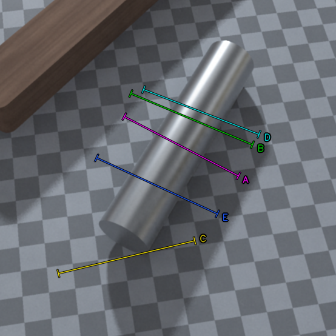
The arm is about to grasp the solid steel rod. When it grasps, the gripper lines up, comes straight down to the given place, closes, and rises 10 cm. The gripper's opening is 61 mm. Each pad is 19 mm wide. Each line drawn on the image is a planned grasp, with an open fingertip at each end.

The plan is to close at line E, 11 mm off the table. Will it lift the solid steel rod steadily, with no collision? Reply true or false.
true
